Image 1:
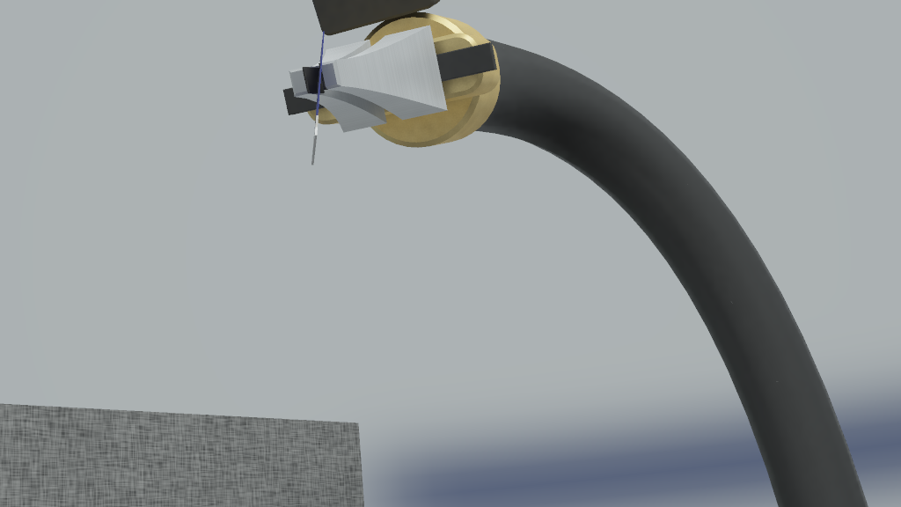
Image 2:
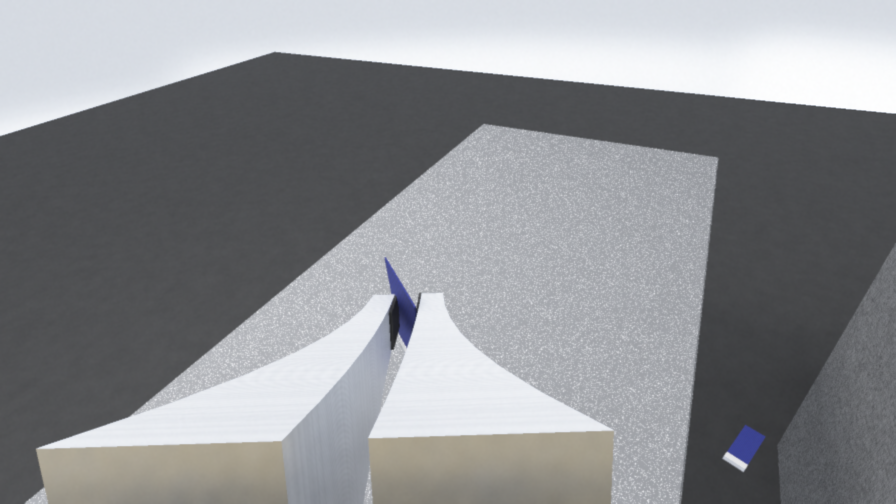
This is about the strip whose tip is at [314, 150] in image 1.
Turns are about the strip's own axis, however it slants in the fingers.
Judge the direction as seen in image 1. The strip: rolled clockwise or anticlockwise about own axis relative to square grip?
Clockwise
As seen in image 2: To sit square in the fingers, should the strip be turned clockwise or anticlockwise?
Clockwise
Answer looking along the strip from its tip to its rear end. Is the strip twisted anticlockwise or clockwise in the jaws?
Clockwise
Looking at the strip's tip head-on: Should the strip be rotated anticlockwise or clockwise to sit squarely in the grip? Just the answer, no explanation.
Anticlockwise
